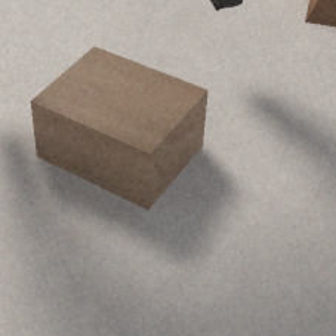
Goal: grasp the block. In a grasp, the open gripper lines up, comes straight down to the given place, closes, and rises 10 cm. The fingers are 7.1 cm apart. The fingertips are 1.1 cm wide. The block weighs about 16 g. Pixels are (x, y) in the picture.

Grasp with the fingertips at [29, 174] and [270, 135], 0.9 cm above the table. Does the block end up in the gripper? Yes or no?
No
